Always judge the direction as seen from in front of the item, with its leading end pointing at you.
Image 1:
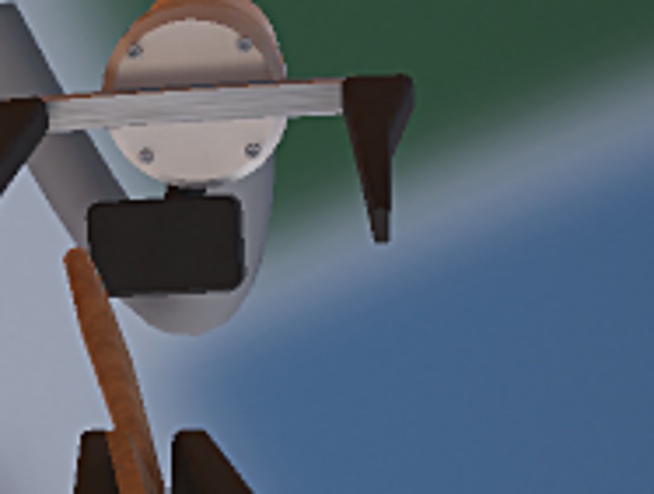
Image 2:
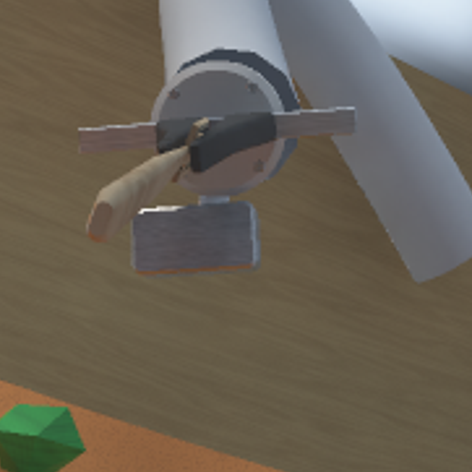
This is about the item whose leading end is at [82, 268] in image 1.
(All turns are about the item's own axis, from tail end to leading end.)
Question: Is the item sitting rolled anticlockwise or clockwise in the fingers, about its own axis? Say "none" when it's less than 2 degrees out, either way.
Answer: clockwise

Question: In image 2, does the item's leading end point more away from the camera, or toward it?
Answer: toward

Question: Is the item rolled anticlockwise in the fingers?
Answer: no
